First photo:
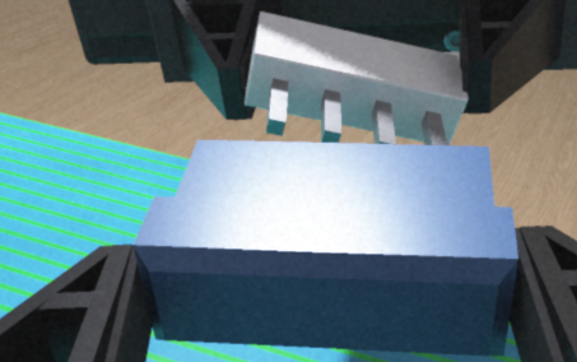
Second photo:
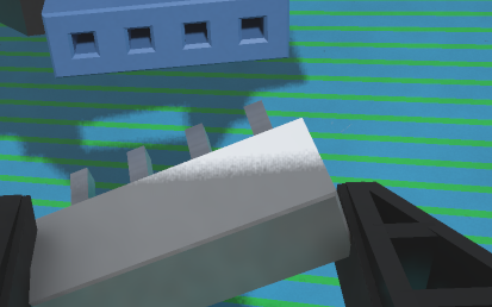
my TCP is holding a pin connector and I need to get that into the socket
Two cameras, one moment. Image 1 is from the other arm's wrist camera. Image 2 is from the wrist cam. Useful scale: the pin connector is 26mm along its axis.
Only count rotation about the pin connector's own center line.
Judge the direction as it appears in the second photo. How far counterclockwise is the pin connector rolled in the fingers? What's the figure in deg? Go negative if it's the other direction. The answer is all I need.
18.8
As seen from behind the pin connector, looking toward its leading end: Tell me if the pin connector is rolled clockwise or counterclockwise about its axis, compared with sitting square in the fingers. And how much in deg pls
Counterclockwise, 18.8 degrees
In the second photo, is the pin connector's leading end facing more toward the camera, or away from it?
Away
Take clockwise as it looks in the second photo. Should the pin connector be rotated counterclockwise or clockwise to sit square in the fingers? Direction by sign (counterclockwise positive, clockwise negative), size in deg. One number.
-18.8
